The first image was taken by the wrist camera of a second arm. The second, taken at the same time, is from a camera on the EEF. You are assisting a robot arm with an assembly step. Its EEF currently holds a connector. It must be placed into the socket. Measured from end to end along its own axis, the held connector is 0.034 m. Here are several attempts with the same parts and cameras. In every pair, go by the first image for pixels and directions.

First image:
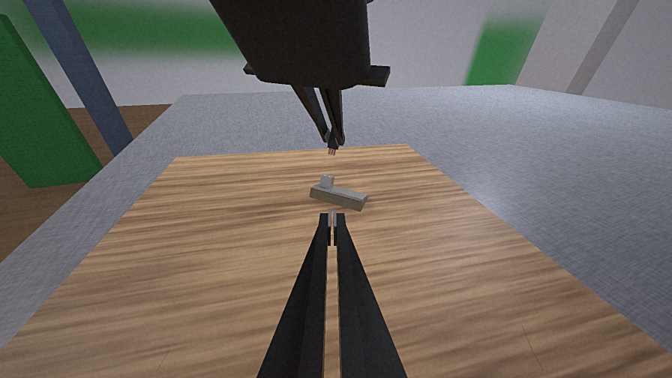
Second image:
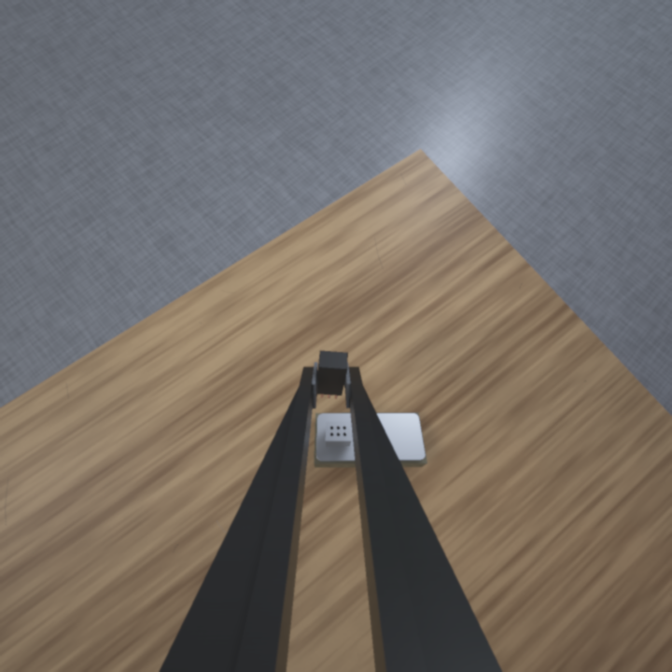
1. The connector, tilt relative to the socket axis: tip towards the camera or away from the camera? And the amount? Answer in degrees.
Towards, 0.2°
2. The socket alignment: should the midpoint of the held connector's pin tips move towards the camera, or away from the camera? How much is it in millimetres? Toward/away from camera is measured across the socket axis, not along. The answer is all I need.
Towards, 13 mm
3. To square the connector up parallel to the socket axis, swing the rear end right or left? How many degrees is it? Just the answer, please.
Left, 3.4°
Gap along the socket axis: 24 mm

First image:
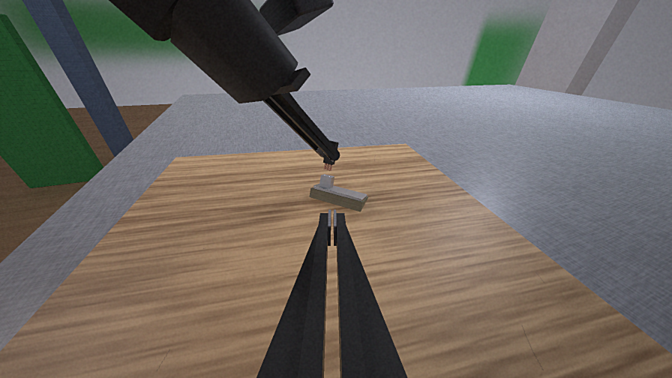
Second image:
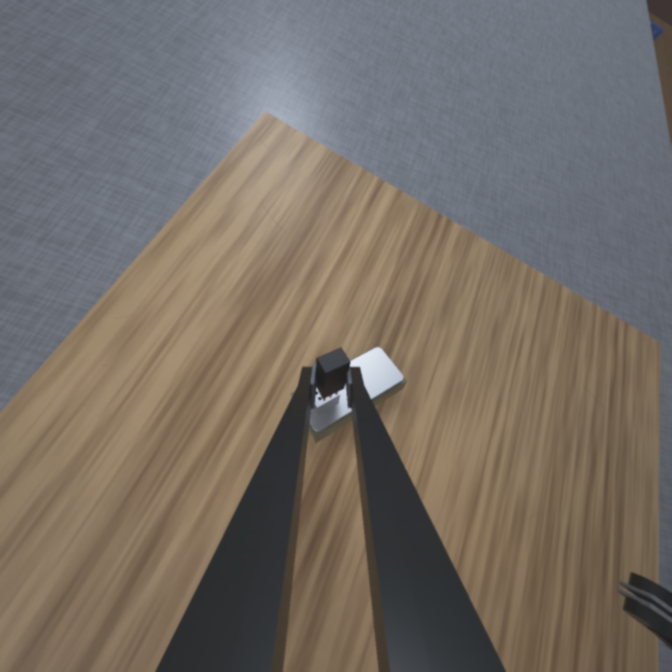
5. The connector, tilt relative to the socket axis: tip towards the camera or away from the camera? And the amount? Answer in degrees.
Away, 1.2°
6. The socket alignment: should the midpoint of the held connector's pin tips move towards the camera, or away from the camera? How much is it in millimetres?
Away, 4 mm
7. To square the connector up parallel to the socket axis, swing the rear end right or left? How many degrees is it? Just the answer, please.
Left, 1.7°
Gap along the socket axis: 8 mm

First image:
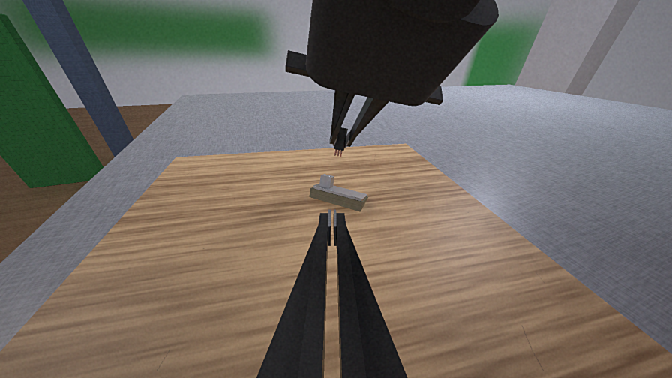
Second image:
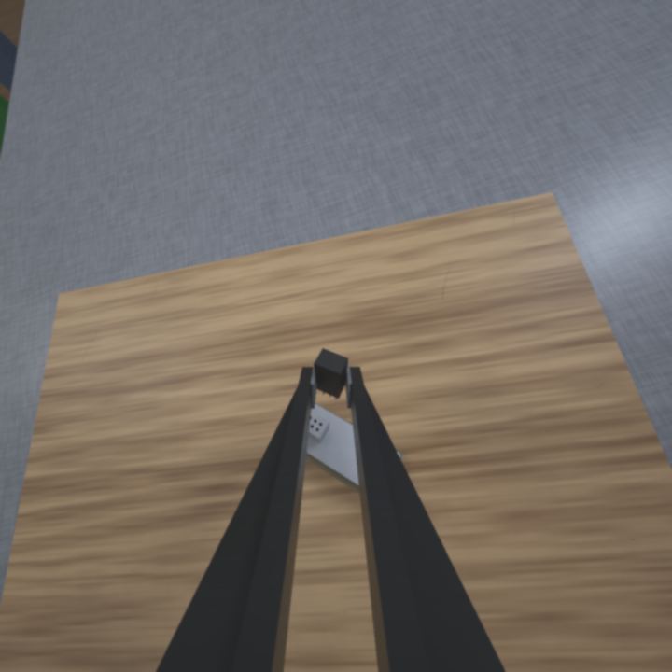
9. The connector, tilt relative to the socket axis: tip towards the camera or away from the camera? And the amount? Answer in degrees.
Away, 0.5°
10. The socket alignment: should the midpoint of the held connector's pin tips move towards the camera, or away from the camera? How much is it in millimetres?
Towards, 9 mm
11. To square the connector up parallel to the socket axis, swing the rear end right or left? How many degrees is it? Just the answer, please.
Right, 0.2°
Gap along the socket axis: 24 mm
